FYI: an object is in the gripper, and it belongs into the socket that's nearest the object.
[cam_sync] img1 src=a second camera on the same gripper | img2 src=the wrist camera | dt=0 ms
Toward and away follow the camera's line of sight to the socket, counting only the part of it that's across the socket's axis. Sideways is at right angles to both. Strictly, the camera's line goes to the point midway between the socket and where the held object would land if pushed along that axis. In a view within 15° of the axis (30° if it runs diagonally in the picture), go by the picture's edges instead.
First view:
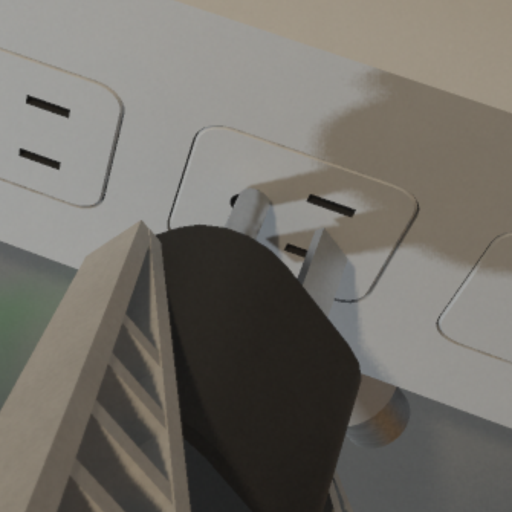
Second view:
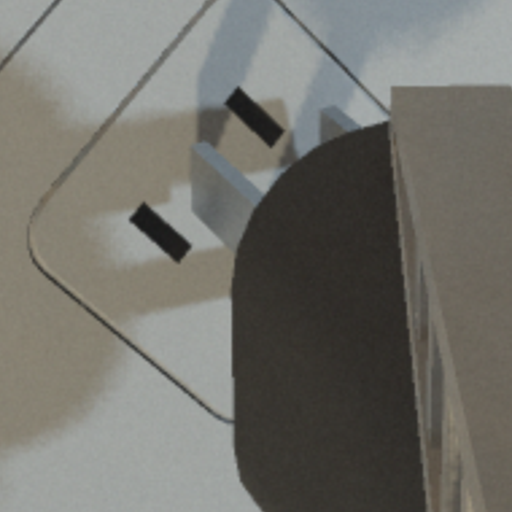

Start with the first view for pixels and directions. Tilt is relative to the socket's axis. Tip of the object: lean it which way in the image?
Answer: Left
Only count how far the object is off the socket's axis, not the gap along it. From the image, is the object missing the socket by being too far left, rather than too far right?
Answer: Yes
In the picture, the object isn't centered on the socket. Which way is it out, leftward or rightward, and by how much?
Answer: Leftward, 1 mm
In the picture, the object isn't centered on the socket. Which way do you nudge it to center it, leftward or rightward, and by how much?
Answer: Rightward, 1 mm
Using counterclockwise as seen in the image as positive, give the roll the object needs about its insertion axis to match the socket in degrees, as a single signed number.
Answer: 39
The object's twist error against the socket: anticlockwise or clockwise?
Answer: The twist error is clockwise.
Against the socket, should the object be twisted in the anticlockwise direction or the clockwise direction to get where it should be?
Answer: anticlockwise
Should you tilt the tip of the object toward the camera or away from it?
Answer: toward
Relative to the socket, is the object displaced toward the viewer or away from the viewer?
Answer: Away from the viewer
